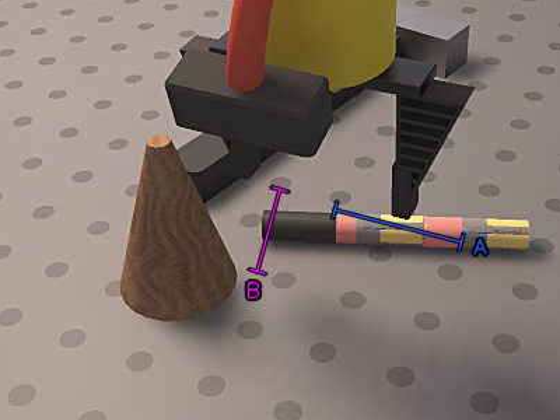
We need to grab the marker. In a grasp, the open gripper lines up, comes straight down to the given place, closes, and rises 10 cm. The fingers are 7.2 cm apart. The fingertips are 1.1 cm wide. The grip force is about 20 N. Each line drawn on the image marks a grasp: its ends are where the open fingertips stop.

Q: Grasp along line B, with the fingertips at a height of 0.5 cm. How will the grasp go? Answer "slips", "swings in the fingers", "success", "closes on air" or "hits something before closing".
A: success
